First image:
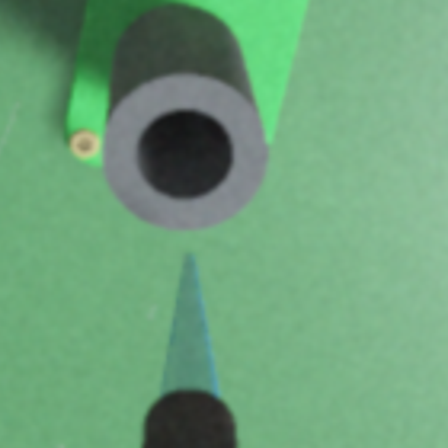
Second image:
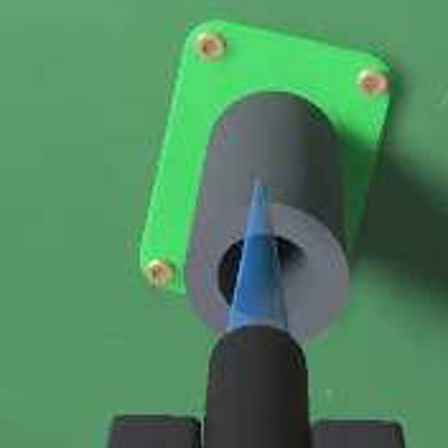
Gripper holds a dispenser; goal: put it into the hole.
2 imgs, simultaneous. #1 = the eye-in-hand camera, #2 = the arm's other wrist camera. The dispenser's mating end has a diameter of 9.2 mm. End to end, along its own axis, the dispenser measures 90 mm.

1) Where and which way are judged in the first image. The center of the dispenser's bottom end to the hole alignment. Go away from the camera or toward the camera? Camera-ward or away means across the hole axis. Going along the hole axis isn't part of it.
Toward

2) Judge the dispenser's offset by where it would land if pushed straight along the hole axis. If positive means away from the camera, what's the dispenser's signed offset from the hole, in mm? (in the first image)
+19 mm

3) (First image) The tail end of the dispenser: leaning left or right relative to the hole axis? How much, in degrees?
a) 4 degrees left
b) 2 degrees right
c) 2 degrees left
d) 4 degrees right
c

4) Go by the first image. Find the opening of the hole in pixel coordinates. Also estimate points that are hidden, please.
(184, 154)

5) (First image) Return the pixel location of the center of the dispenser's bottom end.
(189, 256)

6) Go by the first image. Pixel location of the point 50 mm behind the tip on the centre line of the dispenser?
(189, 432)

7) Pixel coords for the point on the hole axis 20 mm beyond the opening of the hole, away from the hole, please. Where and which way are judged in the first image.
(188, 203)

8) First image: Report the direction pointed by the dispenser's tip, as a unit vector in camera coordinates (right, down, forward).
[0.03, -0.27, 0.96]

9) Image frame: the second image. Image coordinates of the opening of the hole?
(265, 277)

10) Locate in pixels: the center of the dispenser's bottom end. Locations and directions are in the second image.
(261, 183)

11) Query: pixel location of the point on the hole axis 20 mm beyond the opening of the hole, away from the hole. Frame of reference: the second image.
(261, 346)

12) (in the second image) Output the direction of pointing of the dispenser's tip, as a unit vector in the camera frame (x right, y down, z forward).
[0.05, -0.29, 0.96]

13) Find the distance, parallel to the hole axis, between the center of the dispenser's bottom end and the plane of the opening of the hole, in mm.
1 mm

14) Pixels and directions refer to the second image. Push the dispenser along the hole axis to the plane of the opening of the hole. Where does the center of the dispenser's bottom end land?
(261, 179)

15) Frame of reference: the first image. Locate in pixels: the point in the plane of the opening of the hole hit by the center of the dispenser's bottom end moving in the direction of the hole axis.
(188, 253)

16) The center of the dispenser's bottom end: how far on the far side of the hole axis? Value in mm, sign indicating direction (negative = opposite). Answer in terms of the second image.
-19

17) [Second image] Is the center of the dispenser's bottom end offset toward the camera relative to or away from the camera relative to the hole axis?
Toward
